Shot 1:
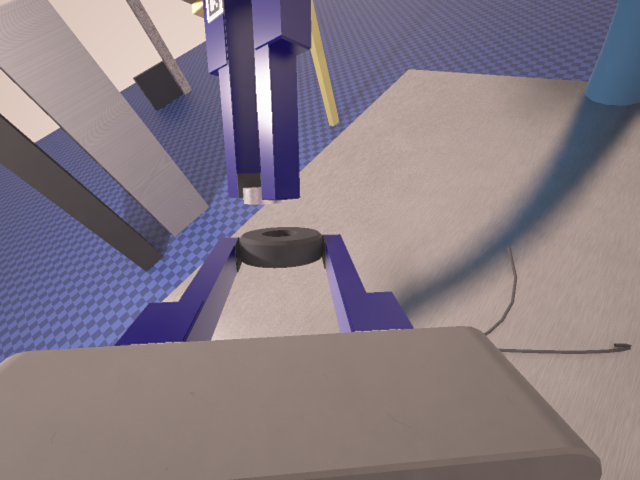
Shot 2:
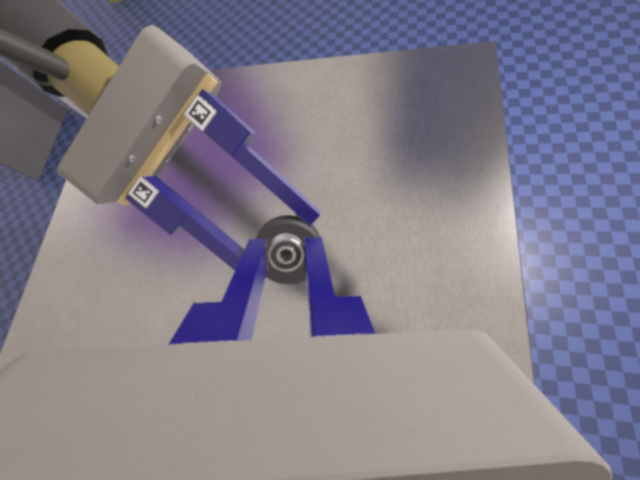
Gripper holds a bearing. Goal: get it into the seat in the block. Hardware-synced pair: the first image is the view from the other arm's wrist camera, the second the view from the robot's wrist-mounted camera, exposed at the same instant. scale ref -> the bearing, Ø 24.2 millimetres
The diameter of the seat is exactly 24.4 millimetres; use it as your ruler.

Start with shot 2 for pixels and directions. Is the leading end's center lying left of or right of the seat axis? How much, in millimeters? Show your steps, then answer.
Leading end at x=286, y=249, seat at x=288, y=253
Gap along the axis ≈ 21.5 mm
Pushed straight in, it lands at x=287, y=239
Its miss has a component of 2.3 px left
Scale that way ≈ 1.3 px/mm
Offset = 2.3 / 1.3 = 1.8 mm
Final answer: left, 1.8 mm
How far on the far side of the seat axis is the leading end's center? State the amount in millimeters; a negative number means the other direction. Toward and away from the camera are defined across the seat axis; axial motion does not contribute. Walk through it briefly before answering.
Shot 2: leading end at x=286, y=249, seat at x=288, y=253
Shot 1: leading end at x=263, y=202, seat at x=280, y=233
Let g be the gap along the axis, d the offset away from shot 2's camera, and s the offset to the right in shot 2
s ≈ -1.8 mm
In shot 2 it looks -2.7 mm out along the axis: 0.4 g + 0.92 d + 0.01 s = -2.7
In shot 1 it looks 19.6 mm out along the axis: 0.98 g + 0.1 d + 0.15 s = 19.6
Solving: g = 21.5 mm, d = -12.3 mm
Final answer: -12.3
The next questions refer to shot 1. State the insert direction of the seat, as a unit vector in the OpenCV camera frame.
[0.01, 0.98, 0.21]
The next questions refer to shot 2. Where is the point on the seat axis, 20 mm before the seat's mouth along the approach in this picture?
x=287, y=265
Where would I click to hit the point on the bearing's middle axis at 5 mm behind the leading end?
x=286, y=252
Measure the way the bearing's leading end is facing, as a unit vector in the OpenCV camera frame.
[-0.07, -0.35, 0.93]
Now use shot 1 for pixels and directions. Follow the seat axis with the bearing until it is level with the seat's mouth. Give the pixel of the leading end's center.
x=265, y=236
